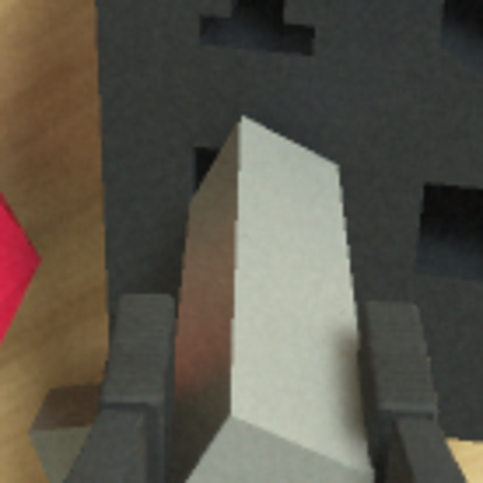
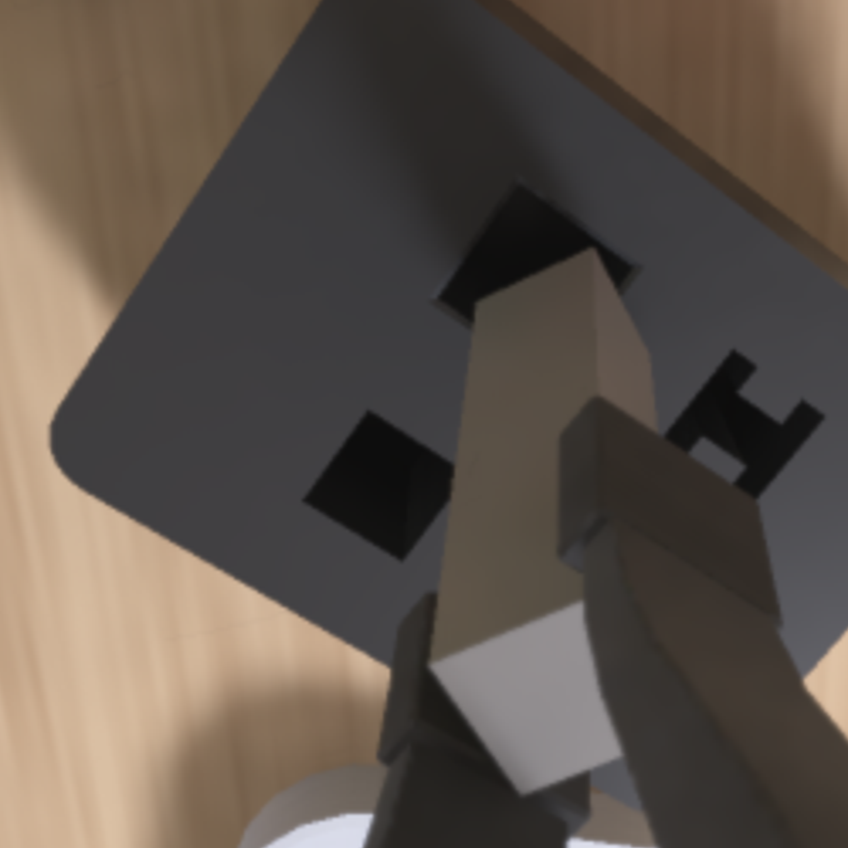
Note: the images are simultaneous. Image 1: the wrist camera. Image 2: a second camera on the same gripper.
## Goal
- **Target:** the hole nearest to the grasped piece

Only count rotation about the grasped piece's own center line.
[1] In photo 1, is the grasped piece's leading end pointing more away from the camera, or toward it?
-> Away

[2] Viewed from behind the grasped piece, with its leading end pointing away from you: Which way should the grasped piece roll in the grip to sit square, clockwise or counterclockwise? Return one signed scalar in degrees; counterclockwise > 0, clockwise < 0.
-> 26

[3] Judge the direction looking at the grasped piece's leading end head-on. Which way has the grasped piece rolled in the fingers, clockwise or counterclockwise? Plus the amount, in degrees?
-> Counterclockwise, 26°
